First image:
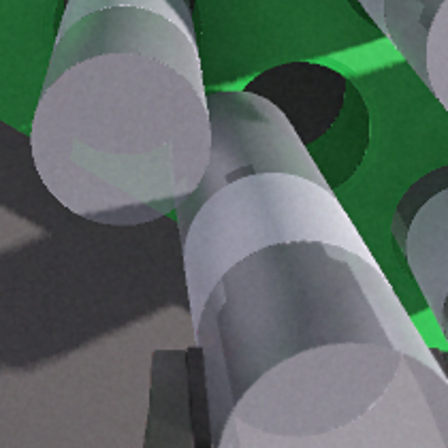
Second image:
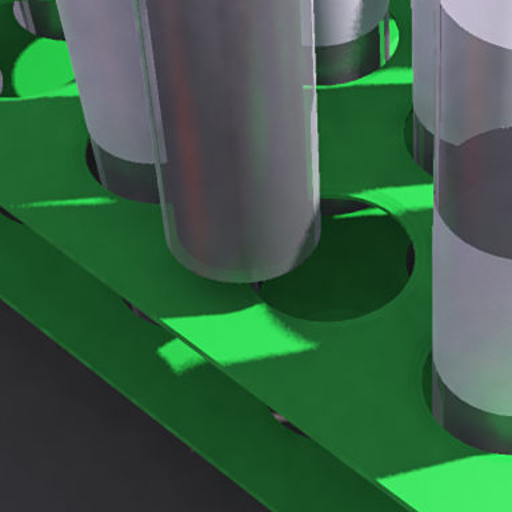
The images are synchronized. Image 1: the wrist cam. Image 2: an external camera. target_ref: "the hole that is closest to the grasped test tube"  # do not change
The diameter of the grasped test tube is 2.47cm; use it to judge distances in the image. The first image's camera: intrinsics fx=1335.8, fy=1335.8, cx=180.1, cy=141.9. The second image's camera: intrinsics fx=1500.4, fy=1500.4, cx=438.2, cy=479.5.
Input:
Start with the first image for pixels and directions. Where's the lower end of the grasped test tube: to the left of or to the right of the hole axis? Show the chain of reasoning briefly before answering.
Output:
Tip at (232, 153), hole at (299, 133)
Gap along the axis ≈ 4.7 mm
Pushed straight in, it lands at (231, 146)
Its miss has a component of 68.8 px to the left
Scale that way ≈ 5.16 px/mm
Offset = 68.8 / 5.16 = 13.3 mm
Final answer: Left
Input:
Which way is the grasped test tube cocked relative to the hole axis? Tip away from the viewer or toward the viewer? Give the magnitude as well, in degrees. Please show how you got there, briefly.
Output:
Tip at (232, 153)
50 mm back along its center line: (259, 226)
If it were straight, that would be at (253, 249)
The difference has a component of 20.3 px toward the viewer
At about 6.04 px/mm, that's 20.3 / 6.04 = 3.4 mm
Its back end leans asin(3.4 / 50) = 4° that way, so its tip points away from the viewer
Final answer: Away, 4°
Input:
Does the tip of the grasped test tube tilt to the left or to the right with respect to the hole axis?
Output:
Left
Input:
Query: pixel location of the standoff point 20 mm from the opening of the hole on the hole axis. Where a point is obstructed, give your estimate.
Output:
(311, 164)
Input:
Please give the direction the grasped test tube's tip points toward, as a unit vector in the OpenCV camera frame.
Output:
[-0.04, -0.22, 0.98]
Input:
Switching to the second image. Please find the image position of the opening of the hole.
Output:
(329, 252)
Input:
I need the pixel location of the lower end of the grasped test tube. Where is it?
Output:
(243, 233)
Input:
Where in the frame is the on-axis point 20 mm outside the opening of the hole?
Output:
(322, 161)
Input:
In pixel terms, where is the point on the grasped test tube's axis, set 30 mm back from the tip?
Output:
(230, 77)
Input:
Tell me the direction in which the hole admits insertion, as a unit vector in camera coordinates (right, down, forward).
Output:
[-0.01, 0.56, 0.83]
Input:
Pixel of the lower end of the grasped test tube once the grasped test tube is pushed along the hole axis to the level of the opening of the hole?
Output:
(246, 253)
